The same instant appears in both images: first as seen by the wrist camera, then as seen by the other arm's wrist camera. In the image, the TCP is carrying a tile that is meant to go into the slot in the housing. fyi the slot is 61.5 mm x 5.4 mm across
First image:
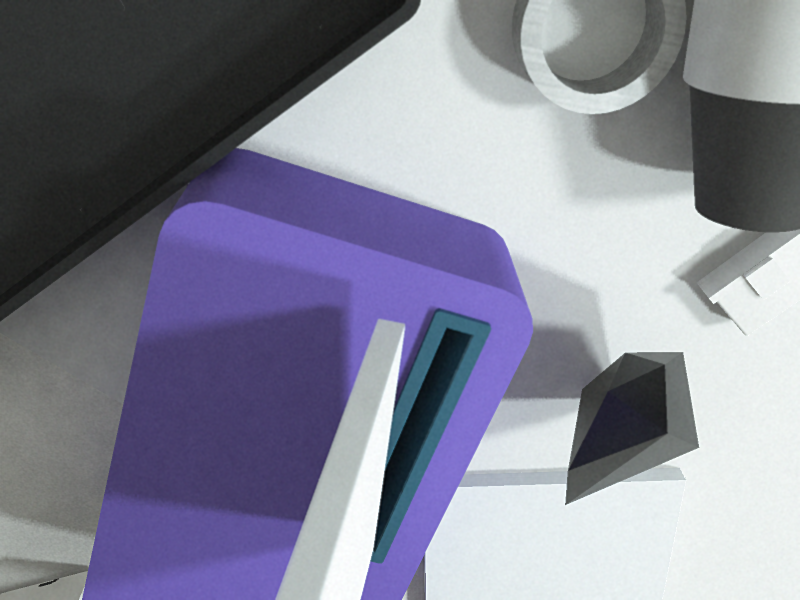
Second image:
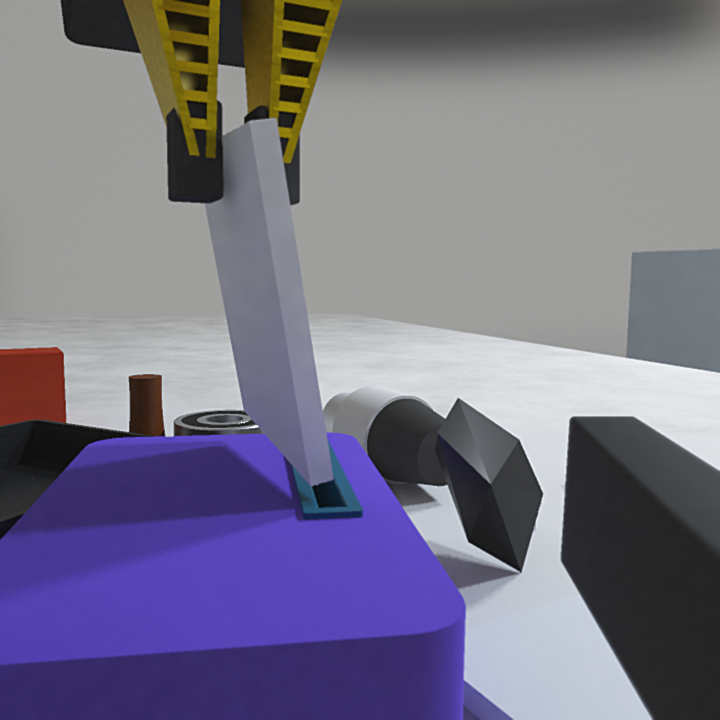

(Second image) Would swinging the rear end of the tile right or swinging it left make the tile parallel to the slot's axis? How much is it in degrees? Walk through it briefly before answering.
Leading end at (281, 440)
50 mm back along its center line: (244, 231)
If it were straight, that would be at (280, 229)
The difference has a component of 34.5 px left
At about 4.42 px/mm, that's 34.5 / 4.42 = 7.8 mm
Its rear end leans asin(7.8 / 50) = 9° that way, so its leading end points right
=> 9° right
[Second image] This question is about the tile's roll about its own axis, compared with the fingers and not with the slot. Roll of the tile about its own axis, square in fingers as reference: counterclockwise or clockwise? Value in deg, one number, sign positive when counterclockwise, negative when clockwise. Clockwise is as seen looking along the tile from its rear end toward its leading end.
-4
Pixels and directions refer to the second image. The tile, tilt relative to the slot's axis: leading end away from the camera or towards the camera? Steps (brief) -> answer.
If it were straight, the tile would be seen about 77° from end-on
It's seen about 70° from end-on
Its rear end leans 77 - 70 = 7° towards the camera, so its leading end points away from the camera
=> Away
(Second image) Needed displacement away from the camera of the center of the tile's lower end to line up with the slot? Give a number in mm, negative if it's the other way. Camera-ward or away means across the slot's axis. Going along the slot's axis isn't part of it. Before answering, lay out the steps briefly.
The second image: leading end at (281, 440), slot at (316, 465)
The first image: leading end at (375, 445), slot at (406, 450)
Let g be the gap along the axis, d the offset away from the second image's camera, and s the offset to the right in the second image
s ≈ -8.4 mm
In the second image it looks 6.1 mm out along the axis: 0.96 g + 0.26 d + 0.01 s = 6.1
In the first image it looks -1.2 mm out along the axis: 0.63 g - 0.7 d + 0.34 s = -1.2
Solving: g = 5.7 mm, d = 2.8 mm
=> -2.8
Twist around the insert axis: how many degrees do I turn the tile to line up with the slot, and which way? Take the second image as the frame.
12°, clockwise
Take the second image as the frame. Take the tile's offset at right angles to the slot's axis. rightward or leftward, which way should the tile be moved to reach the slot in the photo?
rightward
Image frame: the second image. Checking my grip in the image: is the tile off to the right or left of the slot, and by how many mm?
Left, 8.4 mm
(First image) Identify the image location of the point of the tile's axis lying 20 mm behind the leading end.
(354, 518)
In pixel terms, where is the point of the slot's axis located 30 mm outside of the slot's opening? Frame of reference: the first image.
(411, 557)
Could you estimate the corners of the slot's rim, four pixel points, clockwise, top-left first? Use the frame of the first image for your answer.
(446, 328), (472, 335), (373, 552), (351, 546)
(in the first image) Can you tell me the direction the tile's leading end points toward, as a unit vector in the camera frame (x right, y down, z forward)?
[0.18, -0.52, 0.84]
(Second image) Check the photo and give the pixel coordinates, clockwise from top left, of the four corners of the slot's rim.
(296, 436), (315, 436), (345, 506), (318, 507)
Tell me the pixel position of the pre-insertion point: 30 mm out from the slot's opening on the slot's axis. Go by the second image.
(316, 340)
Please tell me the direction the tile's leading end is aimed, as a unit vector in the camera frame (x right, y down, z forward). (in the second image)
[0.14, 0.96, 0.25]
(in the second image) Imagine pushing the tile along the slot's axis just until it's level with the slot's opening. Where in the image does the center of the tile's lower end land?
(281, 462)
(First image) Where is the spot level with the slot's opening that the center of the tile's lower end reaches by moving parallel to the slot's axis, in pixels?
(375, 428)
